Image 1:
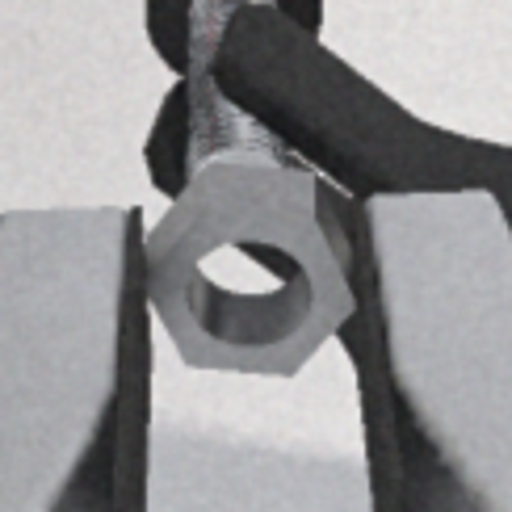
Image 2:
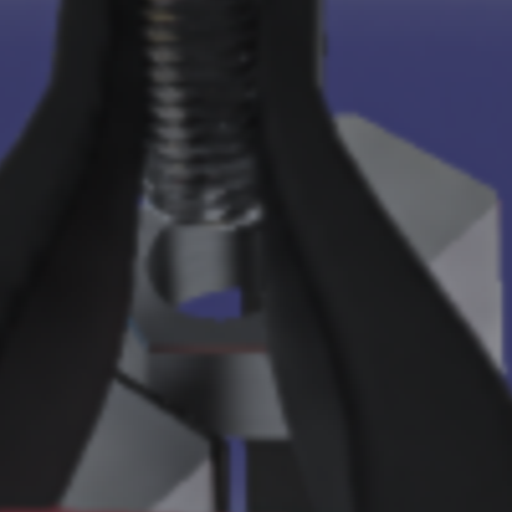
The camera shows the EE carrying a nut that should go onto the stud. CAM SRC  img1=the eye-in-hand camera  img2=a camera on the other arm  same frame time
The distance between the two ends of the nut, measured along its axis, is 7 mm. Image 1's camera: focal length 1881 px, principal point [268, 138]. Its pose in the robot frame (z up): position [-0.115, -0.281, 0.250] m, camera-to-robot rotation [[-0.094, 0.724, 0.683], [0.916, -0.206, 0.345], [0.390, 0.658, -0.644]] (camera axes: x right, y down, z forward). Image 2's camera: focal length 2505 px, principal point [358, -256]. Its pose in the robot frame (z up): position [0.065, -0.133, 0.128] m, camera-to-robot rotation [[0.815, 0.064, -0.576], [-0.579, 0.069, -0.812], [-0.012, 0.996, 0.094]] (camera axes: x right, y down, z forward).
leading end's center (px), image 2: [223, 260]
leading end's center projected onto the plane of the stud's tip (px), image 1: [249, 211]
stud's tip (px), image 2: [212, 183]
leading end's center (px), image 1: [250, 243]
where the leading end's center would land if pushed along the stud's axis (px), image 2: [221, 200]

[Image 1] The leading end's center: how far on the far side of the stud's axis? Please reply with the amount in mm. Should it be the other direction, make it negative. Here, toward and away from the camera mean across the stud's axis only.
1.3

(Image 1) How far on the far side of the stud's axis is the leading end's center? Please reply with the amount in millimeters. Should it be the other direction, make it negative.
1.3
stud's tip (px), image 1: [240, 197]
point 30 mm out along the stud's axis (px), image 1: [248, 454]
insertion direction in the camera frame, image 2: [0.00, -0.85, -0.53]
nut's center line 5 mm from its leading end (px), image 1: [249, 280]
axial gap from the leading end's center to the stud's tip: 4.4 mm

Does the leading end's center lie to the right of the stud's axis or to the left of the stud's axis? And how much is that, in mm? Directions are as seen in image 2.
right, 0.5 mm
